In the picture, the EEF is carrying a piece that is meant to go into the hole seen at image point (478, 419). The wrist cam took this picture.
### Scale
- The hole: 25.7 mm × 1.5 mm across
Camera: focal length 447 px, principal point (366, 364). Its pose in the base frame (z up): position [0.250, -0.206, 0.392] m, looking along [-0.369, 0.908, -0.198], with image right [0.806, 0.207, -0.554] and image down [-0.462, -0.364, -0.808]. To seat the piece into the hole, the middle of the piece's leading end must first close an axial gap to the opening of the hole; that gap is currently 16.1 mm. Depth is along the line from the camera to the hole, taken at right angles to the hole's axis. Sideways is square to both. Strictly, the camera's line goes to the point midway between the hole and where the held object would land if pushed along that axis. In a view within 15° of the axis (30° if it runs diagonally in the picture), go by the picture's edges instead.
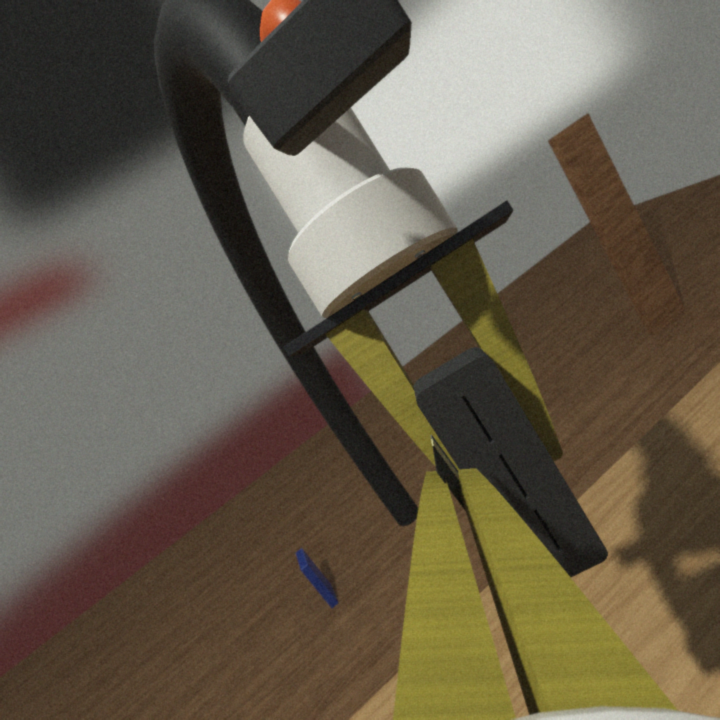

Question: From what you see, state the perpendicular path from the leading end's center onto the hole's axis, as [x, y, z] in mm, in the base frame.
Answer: [18.2, 3.9, 0.7]
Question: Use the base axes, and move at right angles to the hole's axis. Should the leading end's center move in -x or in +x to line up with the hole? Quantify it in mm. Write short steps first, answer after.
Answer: Move right ≈ 18.2 mm, along [0.96, 0.20, -0.18]
Move away from the camera ≈ -4.0 mm, along [-0.17, -0.05, -0.98]
x: 18.2 × 0.96 + -4.0 × -0.17 = 18.2 mm
Final answer: 18.2 mm +x
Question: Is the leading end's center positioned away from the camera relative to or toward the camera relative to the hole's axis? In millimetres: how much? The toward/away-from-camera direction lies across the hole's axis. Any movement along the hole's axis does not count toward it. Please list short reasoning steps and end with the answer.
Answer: Leading end at (447, 457), hole at (478, 419)
Gap along the axis ≈ 16.1 mm
Pushed straight in, it lands at (443, 441)
Its miss has a component of 8.3 px away from the camera
Scale that way ≈ 2.07 px/mm
Offset = 8.3 / 2.07 = 4.0 mm
Final answer: 4.0 mm away
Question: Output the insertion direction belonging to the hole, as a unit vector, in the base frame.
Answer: [-0.21, 0.98, -0.02]
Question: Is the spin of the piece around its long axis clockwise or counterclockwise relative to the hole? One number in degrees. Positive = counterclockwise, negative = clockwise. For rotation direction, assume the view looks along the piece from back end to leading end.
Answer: 3
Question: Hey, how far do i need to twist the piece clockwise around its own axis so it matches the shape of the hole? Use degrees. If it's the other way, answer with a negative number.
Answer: 3
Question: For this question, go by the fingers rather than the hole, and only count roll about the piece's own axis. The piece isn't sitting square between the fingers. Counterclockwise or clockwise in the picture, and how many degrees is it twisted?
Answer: Counterclockwise, 31°
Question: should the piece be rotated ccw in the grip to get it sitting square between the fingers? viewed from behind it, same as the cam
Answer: no
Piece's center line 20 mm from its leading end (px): (453, 482)
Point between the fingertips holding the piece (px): (451, 480)
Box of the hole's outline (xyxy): [462, 395, 493, 442]
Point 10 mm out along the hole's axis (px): (482, 428)
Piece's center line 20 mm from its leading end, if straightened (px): (454, 481)
